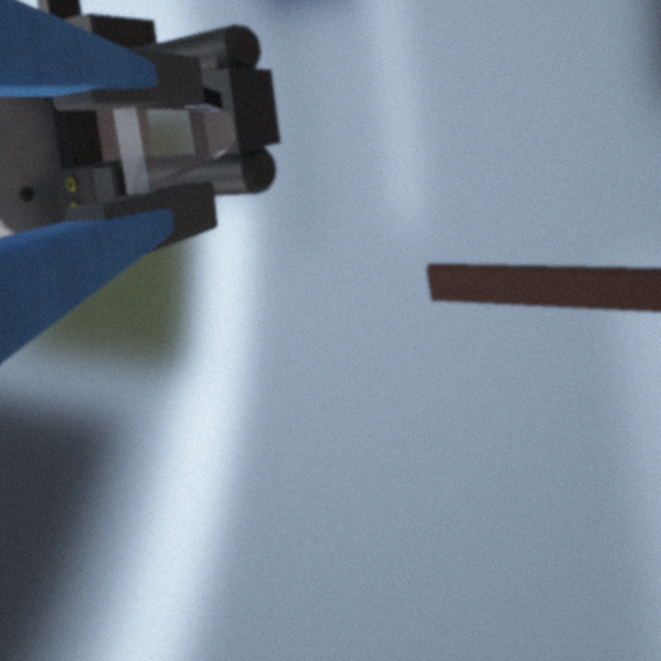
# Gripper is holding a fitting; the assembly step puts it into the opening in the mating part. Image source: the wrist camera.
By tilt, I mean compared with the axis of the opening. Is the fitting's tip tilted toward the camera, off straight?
Yes.
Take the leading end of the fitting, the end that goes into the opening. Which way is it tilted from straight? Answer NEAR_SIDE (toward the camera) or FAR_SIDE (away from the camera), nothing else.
NEAR_SIDE
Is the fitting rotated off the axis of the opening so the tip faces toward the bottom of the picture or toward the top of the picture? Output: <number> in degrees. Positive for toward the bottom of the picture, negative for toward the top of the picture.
-3
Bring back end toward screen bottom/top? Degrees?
Toward screen top, 3°
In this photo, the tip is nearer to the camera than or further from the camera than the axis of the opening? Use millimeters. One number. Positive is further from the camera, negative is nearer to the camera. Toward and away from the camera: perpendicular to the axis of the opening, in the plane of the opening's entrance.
-8
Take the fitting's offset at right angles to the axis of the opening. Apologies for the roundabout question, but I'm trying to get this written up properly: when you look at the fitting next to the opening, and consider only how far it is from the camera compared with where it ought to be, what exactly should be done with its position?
Move it farther from the camera
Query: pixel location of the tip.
(229, 128)
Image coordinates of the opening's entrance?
(214, 113)
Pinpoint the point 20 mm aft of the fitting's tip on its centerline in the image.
(174, 141)
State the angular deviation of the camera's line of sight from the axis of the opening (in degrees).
33
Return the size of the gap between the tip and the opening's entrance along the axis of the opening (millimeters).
6
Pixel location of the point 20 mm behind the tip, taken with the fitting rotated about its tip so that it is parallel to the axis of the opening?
(178, 136)
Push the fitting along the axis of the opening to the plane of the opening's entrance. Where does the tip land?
(241, 126)
